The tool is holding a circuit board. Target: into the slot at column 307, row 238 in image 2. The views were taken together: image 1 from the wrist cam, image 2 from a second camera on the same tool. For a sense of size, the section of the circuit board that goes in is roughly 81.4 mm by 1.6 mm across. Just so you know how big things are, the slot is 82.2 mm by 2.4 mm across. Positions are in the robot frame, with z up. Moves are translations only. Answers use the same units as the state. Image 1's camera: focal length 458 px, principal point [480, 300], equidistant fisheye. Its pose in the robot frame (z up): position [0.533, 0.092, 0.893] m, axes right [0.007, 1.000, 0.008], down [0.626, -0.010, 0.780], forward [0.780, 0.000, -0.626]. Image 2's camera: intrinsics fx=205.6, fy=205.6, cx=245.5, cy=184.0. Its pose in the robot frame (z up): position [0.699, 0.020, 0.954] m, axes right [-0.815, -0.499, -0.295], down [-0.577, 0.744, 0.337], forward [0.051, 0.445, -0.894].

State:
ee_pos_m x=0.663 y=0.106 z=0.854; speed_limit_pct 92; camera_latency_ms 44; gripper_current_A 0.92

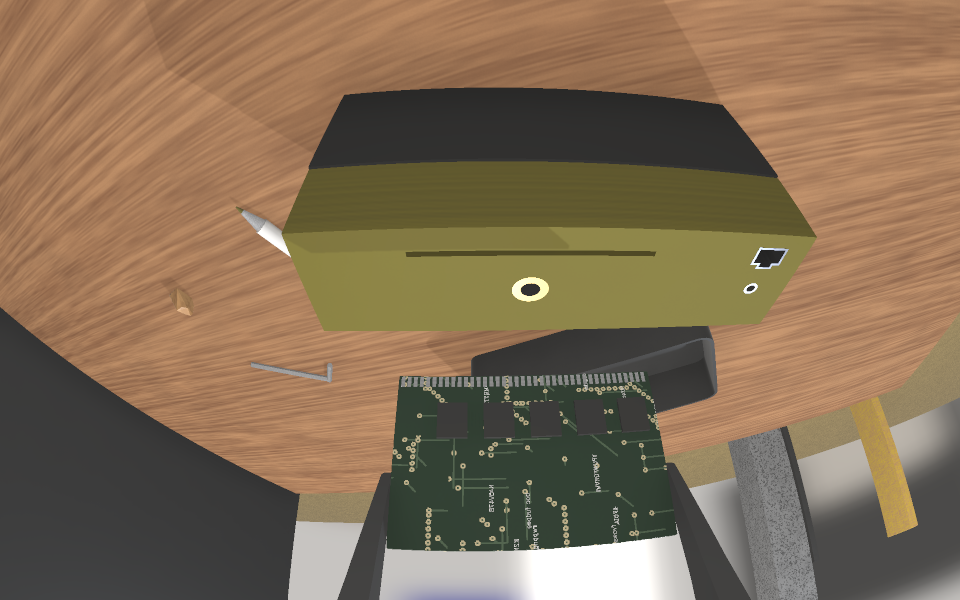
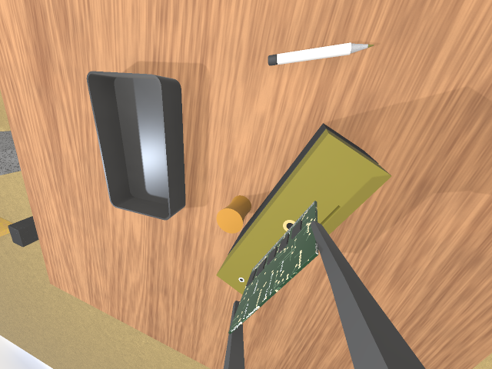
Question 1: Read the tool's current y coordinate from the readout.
0.106

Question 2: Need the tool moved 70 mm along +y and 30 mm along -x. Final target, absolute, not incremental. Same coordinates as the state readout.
x=0.633 y=0.176 z=0.854

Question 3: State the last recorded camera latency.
44 ms
